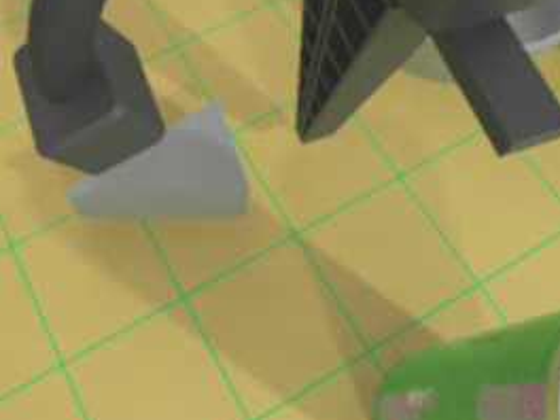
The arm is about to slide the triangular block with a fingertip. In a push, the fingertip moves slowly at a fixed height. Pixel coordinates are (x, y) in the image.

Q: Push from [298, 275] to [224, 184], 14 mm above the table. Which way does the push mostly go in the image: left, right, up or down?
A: up

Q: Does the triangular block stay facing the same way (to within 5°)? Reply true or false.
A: false
